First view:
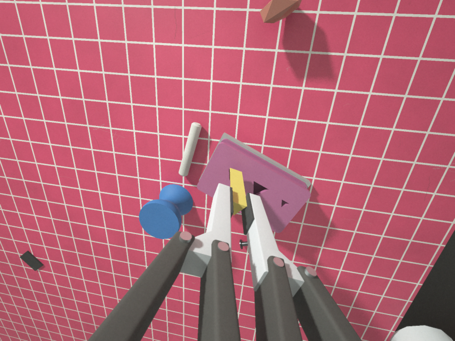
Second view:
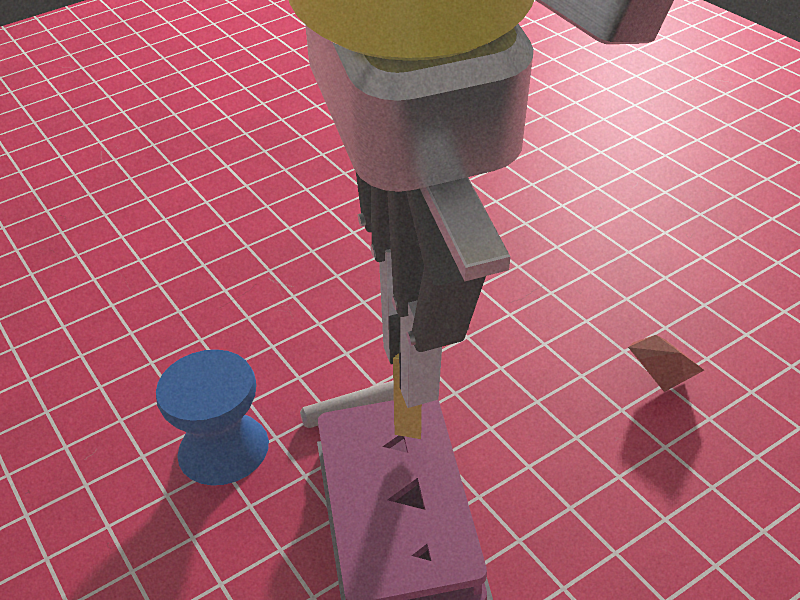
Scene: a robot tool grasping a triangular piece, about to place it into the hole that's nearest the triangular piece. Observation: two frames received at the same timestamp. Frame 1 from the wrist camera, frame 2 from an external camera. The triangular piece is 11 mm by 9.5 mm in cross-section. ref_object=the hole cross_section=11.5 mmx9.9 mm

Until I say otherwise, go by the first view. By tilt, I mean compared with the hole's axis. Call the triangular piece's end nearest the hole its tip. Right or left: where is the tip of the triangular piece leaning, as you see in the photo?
left
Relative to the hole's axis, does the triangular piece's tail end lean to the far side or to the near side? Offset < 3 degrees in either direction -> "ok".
ok
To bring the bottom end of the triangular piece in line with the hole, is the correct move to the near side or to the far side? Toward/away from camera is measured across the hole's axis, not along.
far side
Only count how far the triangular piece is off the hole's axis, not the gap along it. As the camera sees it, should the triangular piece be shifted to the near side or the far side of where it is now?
the far side
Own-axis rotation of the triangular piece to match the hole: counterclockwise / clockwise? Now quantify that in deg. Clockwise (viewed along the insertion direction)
clockwise, 7 degrees
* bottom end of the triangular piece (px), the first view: (234, 172)
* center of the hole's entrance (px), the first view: (232, 174)
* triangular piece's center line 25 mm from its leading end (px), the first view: (235, 186)
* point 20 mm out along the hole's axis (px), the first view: (229, 183)
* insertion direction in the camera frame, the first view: [0.16, -0.35, 0.92]
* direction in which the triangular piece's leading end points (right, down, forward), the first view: [0.00, -0.40, 0.92]
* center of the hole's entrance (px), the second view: (397, 443)
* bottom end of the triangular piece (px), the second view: (409, 430)
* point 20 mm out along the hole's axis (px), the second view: (394, 411)
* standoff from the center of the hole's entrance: 6.7 mm
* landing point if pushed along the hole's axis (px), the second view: (410, 441)
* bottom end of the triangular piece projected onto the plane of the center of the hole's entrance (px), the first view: (235, 170)
